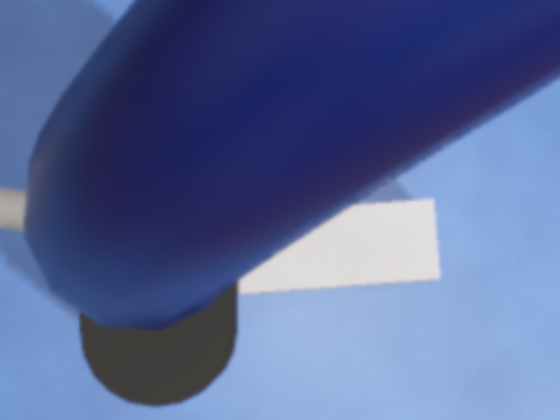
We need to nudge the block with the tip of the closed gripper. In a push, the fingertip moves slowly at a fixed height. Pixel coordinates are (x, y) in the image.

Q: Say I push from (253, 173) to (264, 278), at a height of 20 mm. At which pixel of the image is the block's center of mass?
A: (331, 249)

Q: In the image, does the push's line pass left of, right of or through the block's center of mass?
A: Left of it

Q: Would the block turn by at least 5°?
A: Yes
